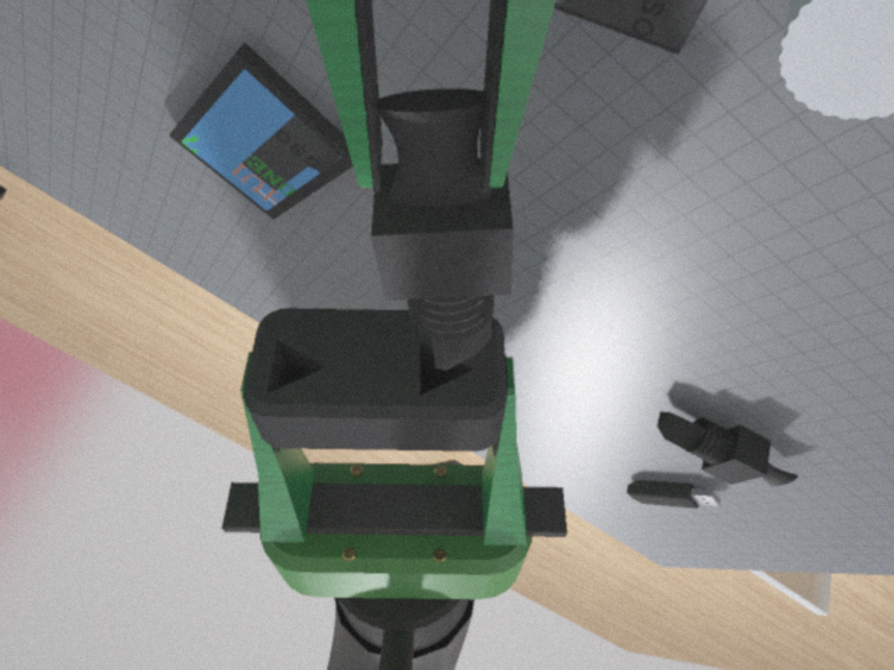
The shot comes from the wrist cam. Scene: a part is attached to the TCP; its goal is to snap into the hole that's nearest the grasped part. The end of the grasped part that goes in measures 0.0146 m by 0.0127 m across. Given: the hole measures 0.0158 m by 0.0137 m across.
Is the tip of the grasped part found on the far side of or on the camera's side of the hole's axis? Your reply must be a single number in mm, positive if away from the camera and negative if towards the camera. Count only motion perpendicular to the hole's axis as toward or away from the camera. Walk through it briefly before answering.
Leading end at (455, 355), hole at (437, 368)
Gap along the axis ≈ 10.4 mm
Pushed straight in, it lands at (454, 378)
Its miss has a component of 9.3 px towards the camera
Scale that way ≈ 3.45 px/mm
Offset = 9.3 / 3.45 = 2.7 mm
Final answer: -2.7
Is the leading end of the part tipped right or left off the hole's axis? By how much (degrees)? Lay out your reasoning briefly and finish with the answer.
Leading end at (455, 355)
50 mm back along its center line: (441, 192)
If it were straight, that would be at (464, 193)
The difference has a component of 23.5 px left
At about 5.9 px/mm, that's 23.5 / 5.9 = 4.0 mm
Its tail end leans asin(4.0 / 50) = 5° that way, so its leading end points right
Final answer: Right, 5°
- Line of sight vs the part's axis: 34°
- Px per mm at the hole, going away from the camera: 3.4
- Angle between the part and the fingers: 5°
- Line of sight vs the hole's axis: 32°
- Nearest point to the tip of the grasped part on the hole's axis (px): (438, 345)
